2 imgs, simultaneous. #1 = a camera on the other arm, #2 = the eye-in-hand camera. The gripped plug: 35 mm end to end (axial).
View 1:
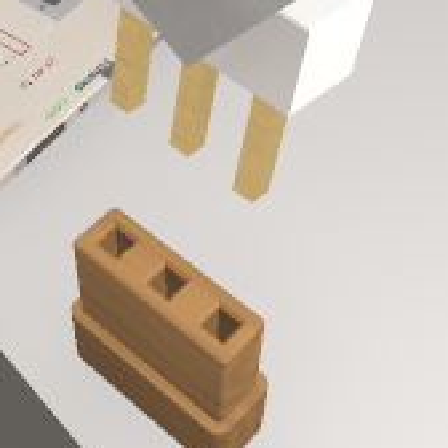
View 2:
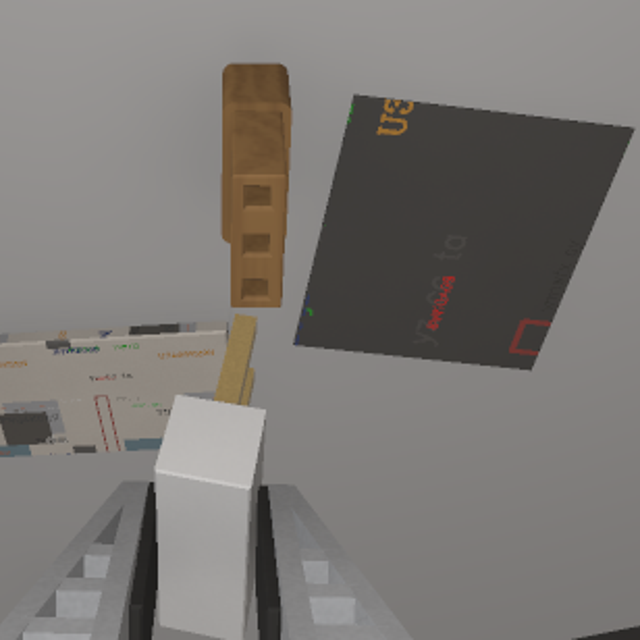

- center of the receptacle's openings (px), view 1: (166, 280)
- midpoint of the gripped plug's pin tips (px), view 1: (186, 145)
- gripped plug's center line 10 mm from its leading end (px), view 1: (196, 92)
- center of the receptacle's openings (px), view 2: (257, 245)
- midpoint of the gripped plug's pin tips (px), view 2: (243, 374)
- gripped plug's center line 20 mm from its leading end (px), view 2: (221, 474)
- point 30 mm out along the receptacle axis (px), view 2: (261, 360)
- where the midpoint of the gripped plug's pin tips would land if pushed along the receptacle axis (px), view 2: (241, 240)
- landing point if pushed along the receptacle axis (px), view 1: (185, 272)
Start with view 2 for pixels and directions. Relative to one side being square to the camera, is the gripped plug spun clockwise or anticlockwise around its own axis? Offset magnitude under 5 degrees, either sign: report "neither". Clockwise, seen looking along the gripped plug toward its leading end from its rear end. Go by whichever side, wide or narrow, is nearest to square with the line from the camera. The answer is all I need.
anticlockwise
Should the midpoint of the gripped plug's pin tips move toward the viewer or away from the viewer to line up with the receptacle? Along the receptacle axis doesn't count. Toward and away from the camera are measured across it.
away
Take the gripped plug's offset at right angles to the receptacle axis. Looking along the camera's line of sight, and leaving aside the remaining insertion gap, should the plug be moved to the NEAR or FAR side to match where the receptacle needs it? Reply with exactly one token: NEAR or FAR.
FAR
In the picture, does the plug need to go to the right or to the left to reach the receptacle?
It needs to go to the right.
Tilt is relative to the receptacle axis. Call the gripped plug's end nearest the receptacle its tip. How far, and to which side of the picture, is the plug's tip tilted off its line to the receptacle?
10.5° to the right
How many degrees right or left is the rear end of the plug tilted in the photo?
10.5° left.
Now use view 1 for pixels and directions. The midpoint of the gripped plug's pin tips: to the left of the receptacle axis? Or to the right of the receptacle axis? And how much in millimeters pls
3 mm right
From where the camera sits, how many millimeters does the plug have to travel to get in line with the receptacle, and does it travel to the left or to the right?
3 mm, to the left
